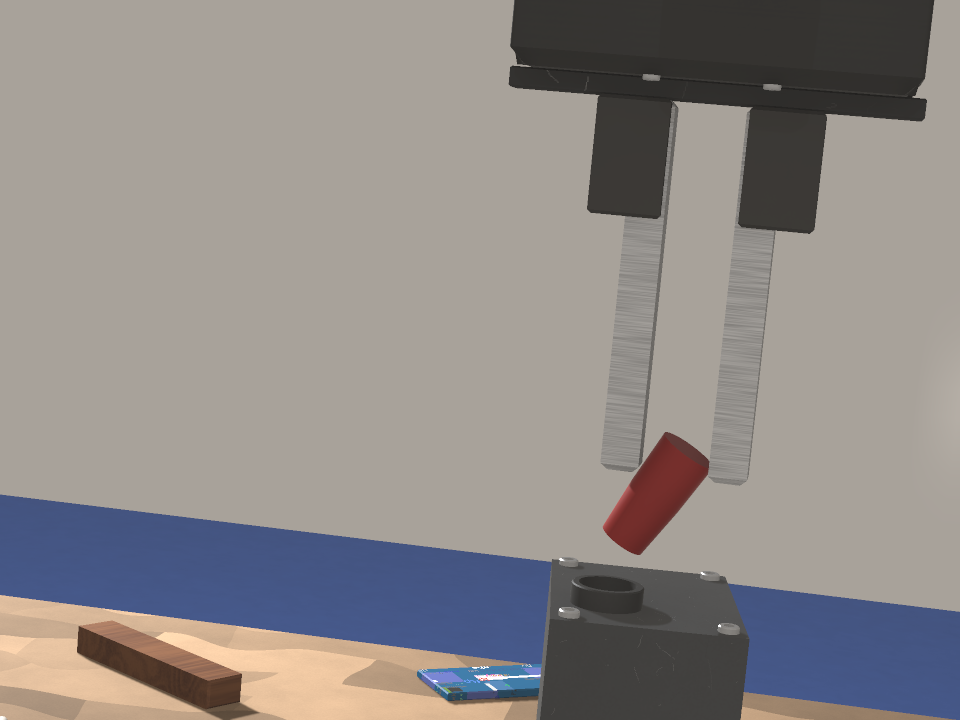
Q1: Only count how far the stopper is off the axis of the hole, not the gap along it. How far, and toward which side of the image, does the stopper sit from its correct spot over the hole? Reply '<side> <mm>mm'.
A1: right 2.8mm
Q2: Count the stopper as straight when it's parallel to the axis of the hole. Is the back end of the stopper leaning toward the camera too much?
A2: Yes
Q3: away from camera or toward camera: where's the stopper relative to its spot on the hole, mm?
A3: away from camera, 3.4 mm
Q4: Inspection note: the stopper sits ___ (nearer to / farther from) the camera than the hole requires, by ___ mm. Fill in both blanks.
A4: Farther from, 3.4 mm
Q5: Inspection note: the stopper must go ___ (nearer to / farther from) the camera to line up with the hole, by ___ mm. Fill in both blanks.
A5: Nearer to, 3.4 mm
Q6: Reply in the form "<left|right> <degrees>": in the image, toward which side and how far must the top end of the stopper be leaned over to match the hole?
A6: left 30
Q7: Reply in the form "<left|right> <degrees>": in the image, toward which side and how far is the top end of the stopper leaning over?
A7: right 30
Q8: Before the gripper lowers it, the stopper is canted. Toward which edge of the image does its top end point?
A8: Right
